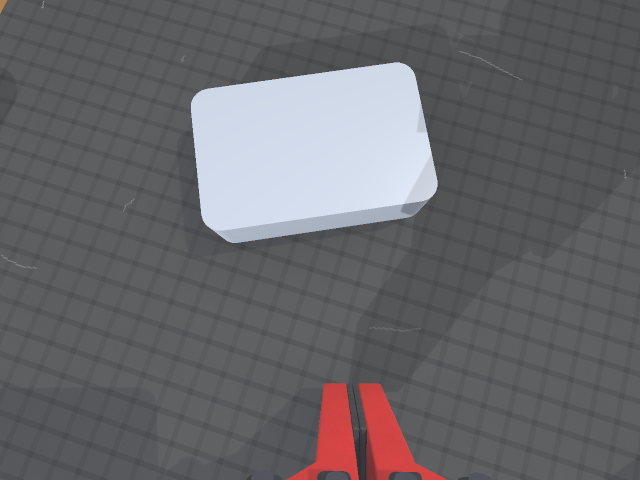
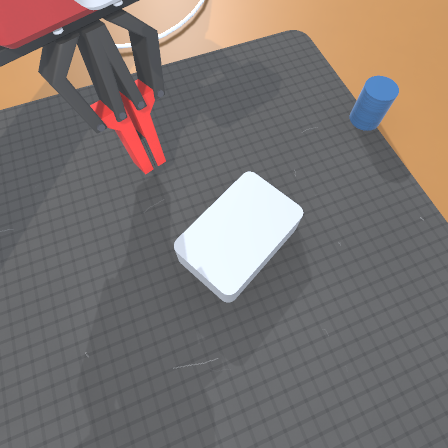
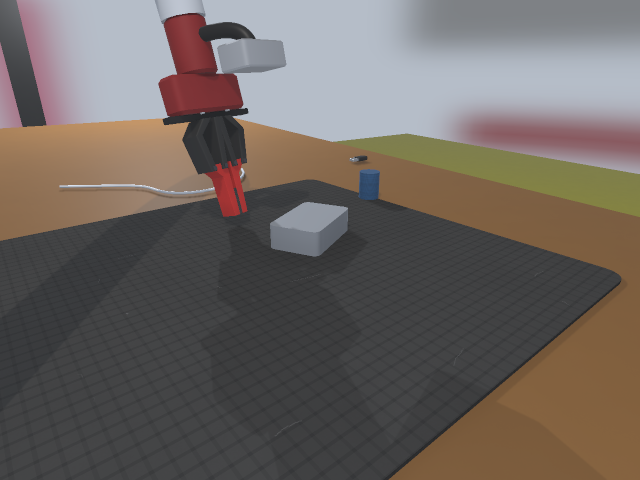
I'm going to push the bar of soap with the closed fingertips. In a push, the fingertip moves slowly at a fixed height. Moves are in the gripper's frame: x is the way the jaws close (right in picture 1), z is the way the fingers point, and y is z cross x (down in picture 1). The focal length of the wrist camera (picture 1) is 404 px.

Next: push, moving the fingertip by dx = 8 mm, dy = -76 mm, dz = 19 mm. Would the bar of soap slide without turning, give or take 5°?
No.
